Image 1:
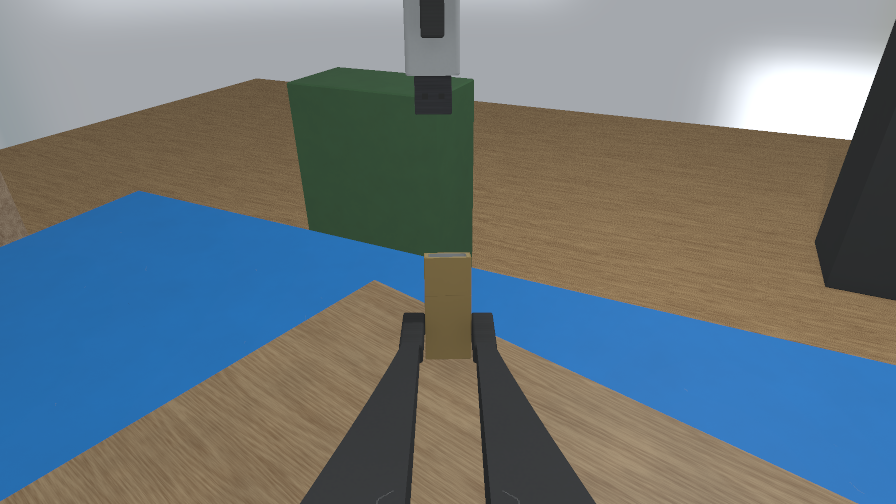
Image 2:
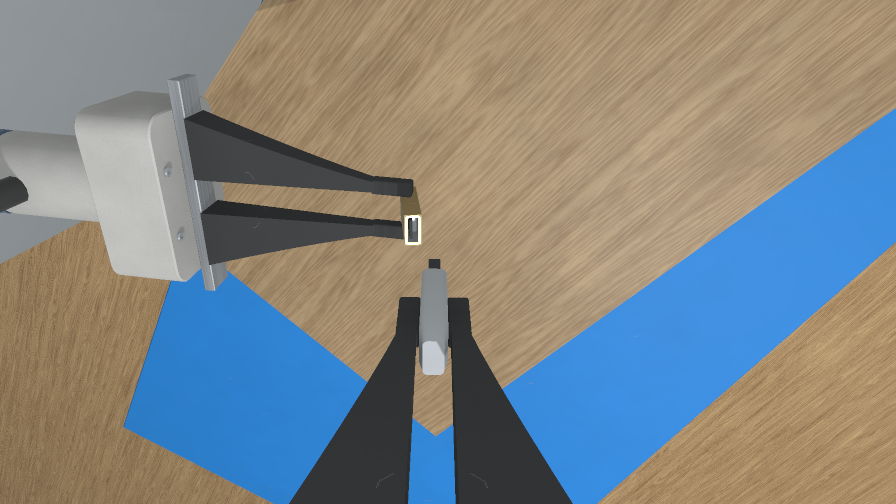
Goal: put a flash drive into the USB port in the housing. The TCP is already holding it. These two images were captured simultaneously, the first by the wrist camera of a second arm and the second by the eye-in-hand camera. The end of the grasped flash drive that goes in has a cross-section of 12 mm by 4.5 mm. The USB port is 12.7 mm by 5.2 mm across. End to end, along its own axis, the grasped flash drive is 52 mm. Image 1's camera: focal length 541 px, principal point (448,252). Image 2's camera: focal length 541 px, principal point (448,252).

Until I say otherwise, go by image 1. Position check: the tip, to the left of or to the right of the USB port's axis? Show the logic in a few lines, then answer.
Tip at (433,114), USB port at (447,255)
Gap along the axis ≈ 46.5 mm
Pushed straight in, it lands at (435,252)
Its miss has a component of 12.0 px left
Scale that way ≈ 2.92 px/mm
Offset = 12.0 / 2.92 = 4.1 mm
=> Left
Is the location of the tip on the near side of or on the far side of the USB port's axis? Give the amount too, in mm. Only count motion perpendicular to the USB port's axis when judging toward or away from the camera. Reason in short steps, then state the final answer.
Image 1: tip at (433,114), USB port at (447,255)
Image 2: tip at (434,272), USB port at (413,230)
Let g be the gap along the axis, d the offset away from image 1's camera, and s the offset to the right in image 1
s ≈ -4.1 mm
In image 1 it looks 46.4 mm out along the axis: 0.98 g + 0.22 d = 46.4
In image 2 it looks 5.5 mm across the axis (right is positive): 0.99 d - 0.16 s = 5.5
Solving: g = 46.2 mm, d = 4.9 mm
=> Far side, 4.9 mm
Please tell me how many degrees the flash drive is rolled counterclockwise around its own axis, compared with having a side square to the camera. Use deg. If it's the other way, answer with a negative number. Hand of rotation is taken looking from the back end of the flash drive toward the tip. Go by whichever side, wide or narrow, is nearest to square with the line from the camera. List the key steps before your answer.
Across its tip, its midline runs from (415,114) to (451,113)
Square to the camera, that would run from (415,114) to (451,113)
So it's rolled about 0°
=> 0
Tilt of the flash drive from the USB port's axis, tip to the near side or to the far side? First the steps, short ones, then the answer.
Tip at (433,114)
20 mm back along its center line: (432,49)
If it were straight, that would be at (432,49)
The difference has a component of 1.1 px to the near side
At about 0.47 px/mm, that's 1.1 / 0.47 = 2.3 mm
Its back end leans asin(2.3 / 20) = 7° that way, so its tip points to the far side
=> Far side
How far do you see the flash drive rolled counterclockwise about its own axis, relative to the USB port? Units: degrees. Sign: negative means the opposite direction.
0
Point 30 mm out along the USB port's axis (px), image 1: (446,165)
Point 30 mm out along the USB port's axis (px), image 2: (418,261)
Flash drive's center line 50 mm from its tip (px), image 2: (433,353)
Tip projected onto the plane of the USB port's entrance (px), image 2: (423,222)
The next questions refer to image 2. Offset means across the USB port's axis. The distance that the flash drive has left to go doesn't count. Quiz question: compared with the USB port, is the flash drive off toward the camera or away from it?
Toward it
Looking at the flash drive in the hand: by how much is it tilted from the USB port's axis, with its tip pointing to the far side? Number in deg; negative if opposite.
1
